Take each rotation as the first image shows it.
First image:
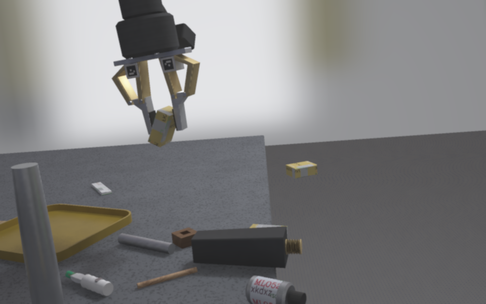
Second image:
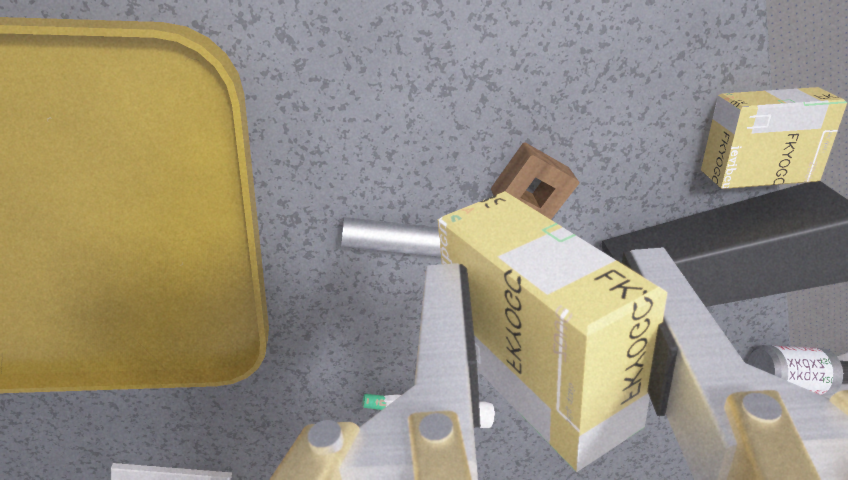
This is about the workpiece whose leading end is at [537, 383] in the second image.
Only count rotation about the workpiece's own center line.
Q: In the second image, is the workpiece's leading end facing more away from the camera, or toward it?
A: away
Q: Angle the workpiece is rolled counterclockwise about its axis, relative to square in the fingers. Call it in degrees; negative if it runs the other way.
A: -31
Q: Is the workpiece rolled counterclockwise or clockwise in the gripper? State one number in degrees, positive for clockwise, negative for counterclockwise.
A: 31
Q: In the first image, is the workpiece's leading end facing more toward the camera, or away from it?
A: toward
